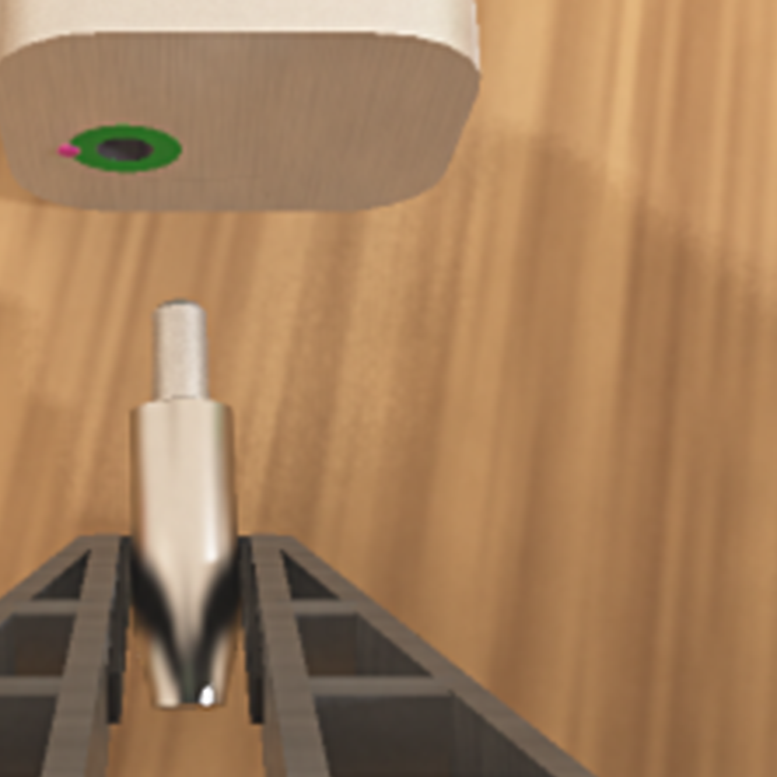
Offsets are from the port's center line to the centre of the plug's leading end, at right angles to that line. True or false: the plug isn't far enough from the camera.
False

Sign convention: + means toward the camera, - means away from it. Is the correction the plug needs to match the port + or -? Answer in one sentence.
The correction is +.

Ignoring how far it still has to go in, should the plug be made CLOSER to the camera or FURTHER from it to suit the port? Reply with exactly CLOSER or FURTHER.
CLOSER

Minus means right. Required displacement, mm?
5.6 mm

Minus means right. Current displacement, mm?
-5.6 mm

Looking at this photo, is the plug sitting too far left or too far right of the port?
It's sitting too far right.
